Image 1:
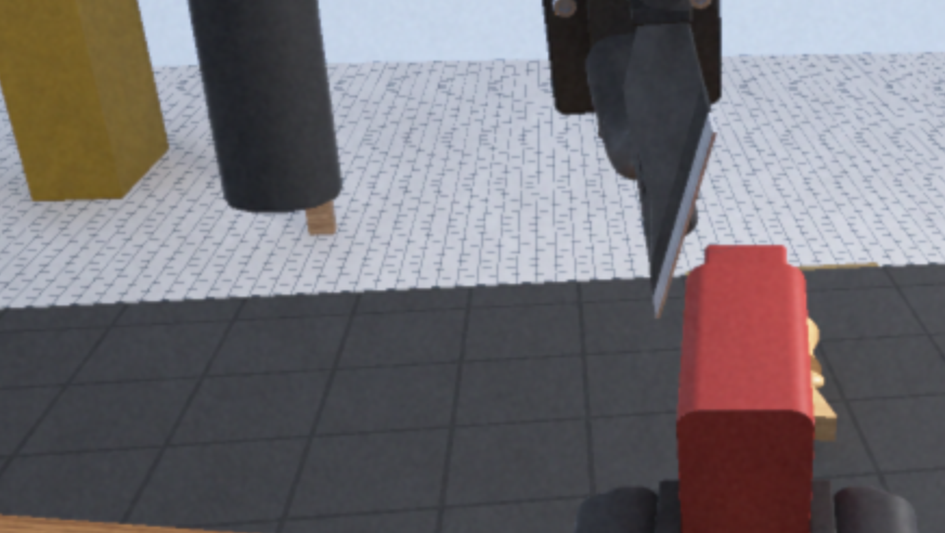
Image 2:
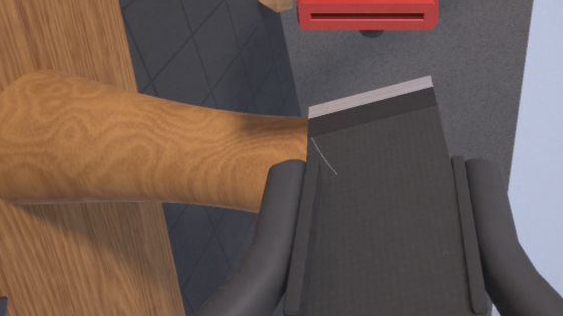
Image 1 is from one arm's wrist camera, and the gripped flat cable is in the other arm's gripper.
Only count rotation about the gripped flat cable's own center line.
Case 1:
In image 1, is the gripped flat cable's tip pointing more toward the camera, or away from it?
toward
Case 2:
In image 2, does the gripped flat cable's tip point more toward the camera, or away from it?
away
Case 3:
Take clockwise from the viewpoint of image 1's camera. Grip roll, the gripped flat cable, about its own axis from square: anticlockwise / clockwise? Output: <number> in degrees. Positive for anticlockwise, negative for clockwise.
-15
